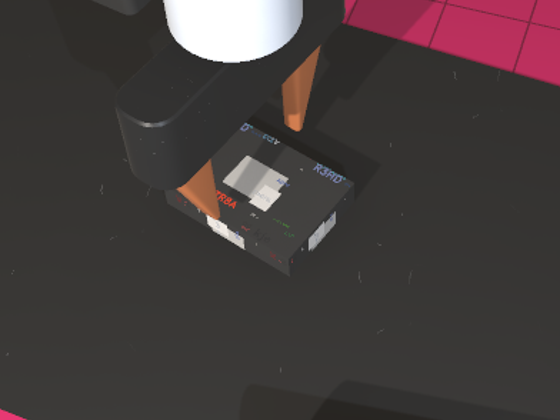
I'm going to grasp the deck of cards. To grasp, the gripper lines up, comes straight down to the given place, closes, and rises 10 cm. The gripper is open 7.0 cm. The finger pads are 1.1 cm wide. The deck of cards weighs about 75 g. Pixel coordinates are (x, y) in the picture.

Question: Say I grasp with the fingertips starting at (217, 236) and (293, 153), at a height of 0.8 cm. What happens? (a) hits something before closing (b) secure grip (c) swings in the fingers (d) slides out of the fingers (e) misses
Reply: b
